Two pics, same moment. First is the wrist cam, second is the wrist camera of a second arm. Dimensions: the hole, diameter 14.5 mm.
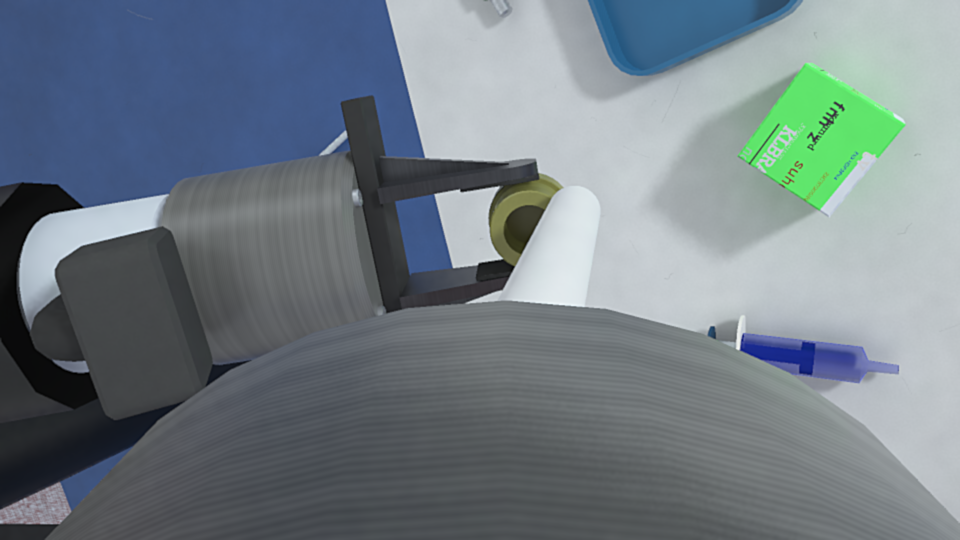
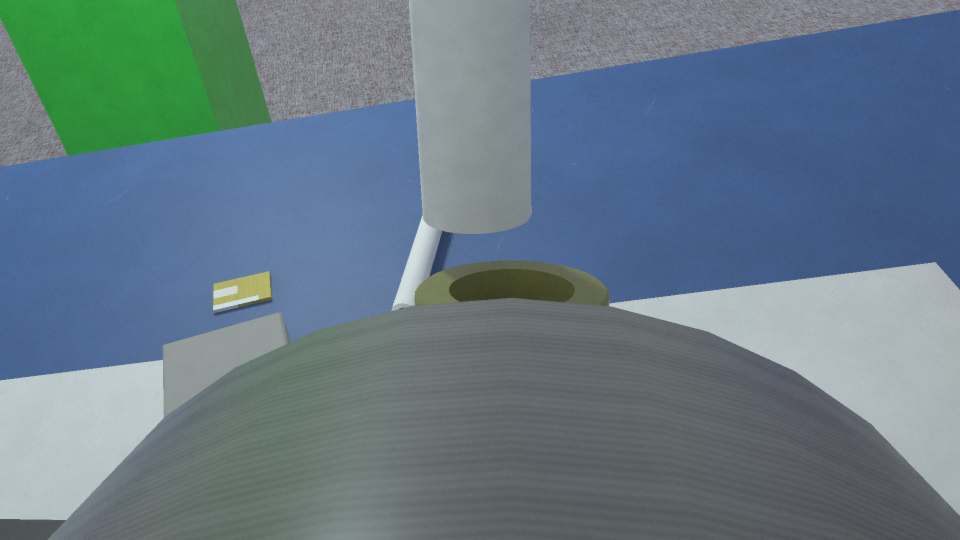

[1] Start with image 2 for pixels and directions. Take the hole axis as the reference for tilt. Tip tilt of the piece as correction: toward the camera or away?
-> As correction, the tip should be tilted 5° toward the camera.

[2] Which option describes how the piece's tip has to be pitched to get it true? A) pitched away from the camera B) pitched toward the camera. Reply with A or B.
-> B

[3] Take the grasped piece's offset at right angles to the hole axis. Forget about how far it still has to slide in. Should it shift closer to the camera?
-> Yes

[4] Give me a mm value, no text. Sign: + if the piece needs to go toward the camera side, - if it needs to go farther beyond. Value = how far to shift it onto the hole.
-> 13.1

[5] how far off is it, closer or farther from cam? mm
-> farther, 13.1 mm

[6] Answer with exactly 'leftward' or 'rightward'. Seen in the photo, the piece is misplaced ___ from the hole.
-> leftward

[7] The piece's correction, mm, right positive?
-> 4.2 mm

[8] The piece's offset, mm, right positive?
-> -4.2 mm
